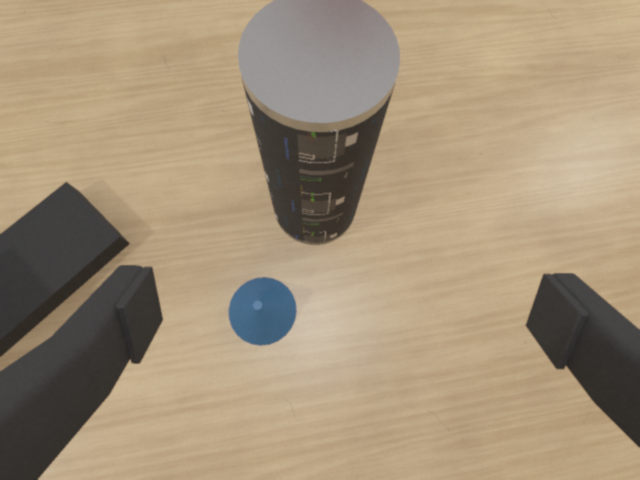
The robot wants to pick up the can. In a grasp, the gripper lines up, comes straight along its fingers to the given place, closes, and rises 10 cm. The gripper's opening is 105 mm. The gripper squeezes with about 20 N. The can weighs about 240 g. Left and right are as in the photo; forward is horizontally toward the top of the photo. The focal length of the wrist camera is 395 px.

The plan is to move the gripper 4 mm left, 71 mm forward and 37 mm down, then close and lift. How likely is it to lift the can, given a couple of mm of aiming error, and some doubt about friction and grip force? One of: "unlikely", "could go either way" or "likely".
likely

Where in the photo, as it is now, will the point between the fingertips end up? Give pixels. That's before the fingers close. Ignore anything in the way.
(326, 143)

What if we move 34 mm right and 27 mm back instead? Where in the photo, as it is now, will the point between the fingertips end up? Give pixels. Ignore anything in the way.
(477, 398)

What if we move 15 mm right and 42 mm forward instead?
(392, 163)
